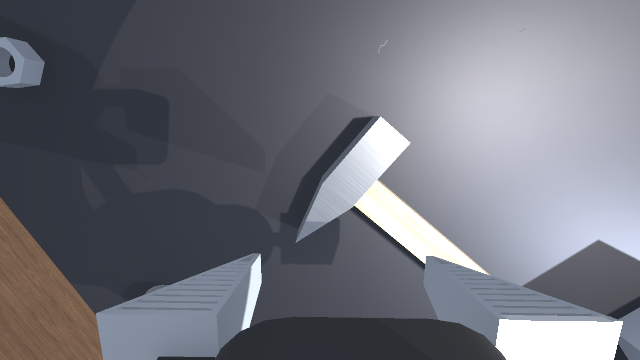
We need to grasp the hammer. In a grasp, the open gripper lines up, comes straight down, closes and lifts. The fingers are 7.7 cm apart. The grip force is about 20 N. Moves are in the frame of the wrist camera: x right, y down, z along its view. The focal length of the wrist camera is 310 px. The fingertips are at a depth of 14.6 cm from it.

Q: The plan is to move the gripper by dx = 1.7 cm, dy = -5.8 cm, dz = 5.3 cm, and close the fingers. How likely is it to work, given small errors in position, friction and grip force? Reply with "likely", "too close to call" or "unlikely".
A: likely

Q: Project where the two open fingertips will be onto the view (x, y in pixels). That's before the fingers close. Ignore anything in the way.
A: (303, 155) and (423, 156)

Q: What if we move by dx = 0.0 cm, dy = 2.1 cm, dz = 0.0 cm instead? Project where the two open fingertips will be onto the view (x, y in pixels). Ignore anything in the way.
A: (261, 313) and (424, 315)

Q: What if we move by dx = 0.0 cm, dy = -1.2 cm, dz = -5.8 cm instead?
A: (222, 285) and (494, 289)

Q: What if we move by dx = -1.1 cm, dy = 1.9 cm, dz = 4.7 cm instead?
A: (258, 277) and (382, 279)

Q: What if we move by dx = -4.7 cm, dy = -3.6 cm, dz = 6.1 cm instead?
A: (207, 188) and (322, 189)

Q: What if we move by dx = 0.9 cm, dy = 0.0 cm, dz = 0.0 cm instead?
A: (279, 268) and (442, 270)

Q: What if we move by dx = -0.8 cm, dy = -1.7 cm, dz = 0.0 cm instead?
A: (244, 233) and (407, 235)

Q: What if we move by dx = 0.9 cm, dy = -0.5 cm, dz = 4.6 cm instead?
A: (289, 239) and (414, 241)
